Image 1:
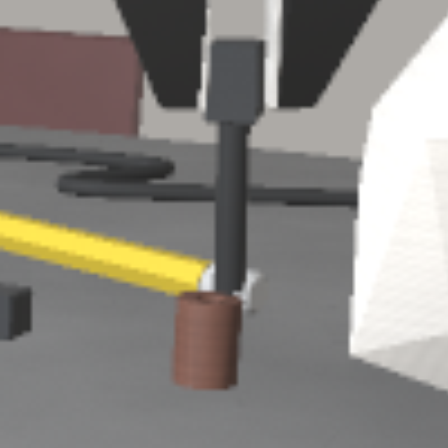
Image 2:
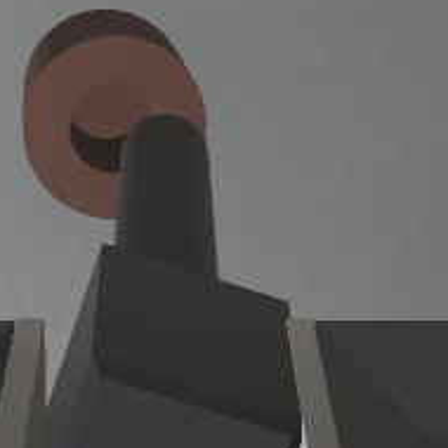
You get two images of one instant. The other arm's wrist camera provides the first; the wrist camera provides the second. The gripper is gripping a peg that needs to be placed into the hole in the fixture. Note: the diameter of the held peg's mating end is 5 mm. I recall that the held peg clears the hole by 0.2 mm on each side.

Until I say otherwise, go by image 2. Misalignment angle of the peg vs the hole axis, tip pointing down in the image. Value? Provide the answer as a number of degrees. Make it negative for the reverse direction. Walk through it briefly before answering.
Tip at [164, 156]
30 mm back along its center line: [164, 383]
If it were straight, that would be at [222, 301]
The difference has a component of 82.6 px down in the image
At about 24.98 px/mm, that's 82.6 / 24.98 = 3.3 mm
Its rear end leans asin(3.3 / 30) = 6° that way, so its tip points up in the image
Answer: -6

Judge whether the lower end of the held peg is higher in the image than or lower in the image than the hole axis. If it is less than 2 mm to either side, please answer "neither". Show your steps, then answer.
Tip at [164, 156], hole at [115, 127]
Gap along the axis ≈ 1.7 mm
Pushed straight in, it lands at [162, 151]
Its miss has a component of 24.4 px down in the image
Scale that way ≈ 17.45 px/mm
Offset = 24.4 / 17.45 = 1.4 mm
Answer: neither

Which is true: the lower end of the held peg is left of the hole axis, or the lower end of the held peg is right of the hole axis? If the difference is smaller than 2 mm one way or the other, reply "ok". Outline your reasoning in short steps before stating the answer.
Tip at [164, 156], hole at [115, 127]
Gap along the axis ≈ 1.7 mm
Pushed straight in, it lands at [162, 151]
Its miss has a component of 47.4 px right
Scale that way ≈ 17.46 px/mm
Offset = 47.4 / 17.46 = 2.7 mm
Answer: Right

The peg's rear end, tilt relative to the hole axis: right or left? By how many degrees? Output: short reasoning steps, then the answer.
Tip at [164, 156]
30 mm back along its center line: [164, 383]
If it were straight, that would be at [222, 301]
The difference has a component of 57.0 px left
At about 24.99 px/mm, that's 57.0 / 24.99 = 2.3 mm
Its rear end leans asin(2.3 / 30) = 4° that way, so its tip points right
Answer: Left, 4°
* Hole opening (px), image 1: [210, 297]
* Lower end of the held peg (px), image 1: [229, 289]
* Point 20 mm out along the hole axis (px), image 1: [220, 172]
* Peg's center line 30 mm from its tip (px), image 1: [234, 102]
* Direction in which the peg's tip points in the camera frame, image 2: [0.00, -0.13, 0.99]
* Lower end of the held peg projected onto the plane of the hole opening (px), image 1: [228, 300]
